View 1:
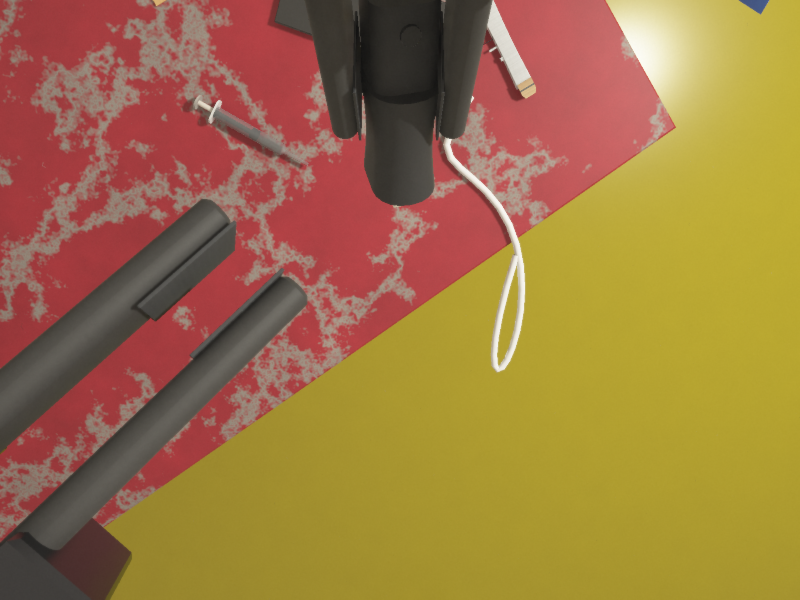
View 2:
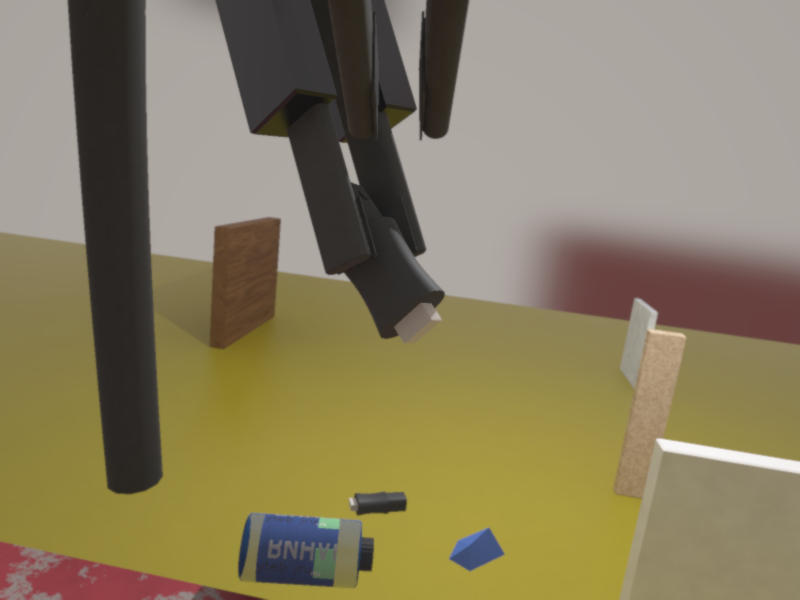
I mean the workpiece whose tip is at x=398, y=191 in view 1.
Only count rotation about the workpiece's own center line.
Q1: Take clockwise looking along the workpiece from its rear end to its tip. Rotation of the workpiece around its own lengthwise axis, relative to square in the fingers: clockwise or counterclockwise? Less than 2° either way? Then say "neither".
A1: counterclockwise
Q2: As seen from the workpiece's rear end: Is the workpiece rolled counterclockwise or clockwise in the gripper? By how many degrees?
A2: counterclockwise, 15°
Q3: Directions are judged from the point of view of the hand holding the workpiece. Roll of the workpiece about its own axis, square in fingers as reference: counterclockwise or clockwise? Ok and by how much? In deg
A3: counterclockwise, 15°
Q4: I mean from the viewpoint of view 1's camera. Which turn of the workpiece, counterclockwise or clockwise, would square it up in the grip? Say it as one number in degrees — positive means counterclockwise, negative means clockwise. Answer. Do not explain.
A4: -15
